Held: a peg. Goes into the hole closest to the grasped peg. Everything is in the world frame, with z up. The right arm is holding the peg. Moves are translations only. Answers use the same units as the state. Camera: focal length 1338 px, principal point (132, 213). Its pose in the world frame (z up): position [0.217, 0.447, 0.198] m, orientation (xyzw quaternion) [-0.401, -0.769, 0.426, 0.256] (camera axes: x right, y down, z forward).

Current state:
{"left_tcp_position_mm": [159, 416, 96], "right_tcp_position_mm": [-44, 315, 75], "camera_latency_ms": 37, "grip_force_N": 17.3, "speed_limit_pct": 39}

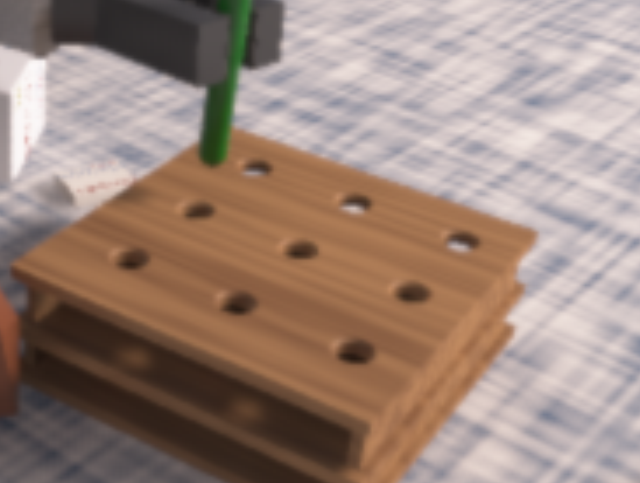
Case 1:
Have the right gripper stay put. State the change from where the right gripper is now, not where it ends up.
[0, 0, 0]
